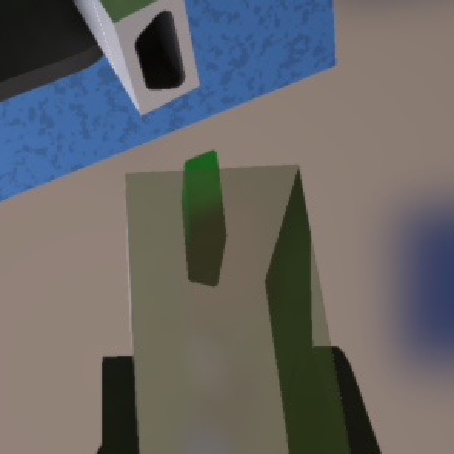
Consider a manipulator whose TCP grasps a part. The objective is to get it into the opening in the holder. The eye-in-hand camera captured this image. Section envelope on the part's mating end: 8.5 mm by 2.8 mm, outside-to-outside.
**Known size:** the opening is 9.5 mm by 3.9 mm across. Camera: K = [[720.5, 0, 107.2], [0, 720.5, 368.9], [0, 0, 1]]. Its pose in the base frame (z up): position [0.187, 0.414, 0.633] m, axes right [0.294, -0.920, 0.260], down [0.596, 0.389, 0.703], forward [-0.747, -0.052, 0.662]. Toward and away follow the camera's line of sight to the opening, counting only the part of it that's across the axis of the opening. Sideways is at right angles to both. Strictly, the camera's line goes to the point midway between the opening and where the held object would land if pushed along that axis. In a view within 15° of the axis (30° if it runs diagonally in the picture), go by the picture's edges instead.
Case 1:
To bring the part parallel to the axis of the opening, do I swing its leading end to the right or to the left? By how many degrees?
19 degrees left
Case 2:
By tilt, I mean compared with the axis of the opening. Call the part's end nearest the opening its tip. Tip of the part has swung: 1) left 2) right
2
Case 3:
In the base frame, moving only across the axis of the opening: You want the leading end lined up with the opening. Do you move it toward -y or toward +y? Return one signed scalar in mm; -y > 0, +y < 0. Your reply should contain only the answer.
3.2
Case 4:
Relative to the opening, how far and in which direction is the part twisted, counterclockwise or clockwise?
It's twisted 12° clockwise.
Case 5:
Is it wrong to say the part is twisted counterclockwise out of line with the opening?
Yes
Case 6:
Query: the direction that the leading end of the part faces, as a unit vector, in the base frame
[-0.86, -0.35, -0.37]
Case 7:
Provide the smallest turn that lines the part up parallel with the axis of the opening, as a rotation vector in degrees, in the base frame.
[8, 1, -19]
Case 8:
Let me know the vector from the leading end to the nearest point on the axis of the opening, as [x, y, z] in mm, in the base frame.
[0.2, -3.2, -0.5]
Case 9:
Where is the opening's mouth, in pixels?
x=159, y=57
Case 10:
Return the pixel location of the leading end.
x=197, y=180
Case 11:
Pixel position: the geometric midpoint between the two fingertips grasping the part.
x=211, y=371
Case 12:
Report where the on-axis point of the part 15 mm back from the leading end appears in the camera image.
x=211, y=321
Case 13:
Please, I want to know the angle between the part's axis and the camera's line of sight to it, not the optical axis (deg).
51
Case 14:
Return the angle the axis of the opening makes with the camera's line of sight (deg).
45
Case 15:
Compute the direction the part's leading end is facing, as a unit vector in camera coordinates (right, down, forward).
[-0.03, -0.91, 0.42]
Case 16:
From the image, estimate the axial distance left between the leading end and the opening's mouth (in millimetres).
15.9
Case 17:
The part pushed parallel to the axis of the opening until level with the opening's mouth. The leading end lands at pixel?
x=131, y=72
